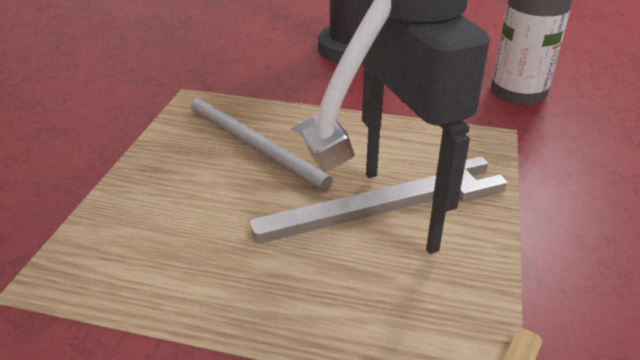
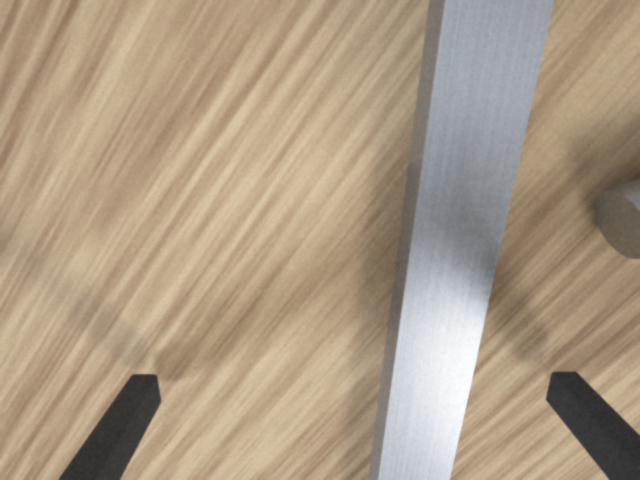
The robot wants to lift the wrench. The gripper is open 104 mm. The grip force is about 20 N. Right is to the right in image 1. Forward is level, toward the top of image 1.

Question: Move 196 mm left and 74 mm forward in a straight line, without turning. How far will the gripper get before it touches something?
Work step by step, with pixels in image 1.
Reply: Path of the gripper's tip: [399, 211] to [195, 163]
Height above the table: 6 mm to 6 mm
After 66 mm, a finger hits the steel rod at [304, 163].
Answer: About 66 mm
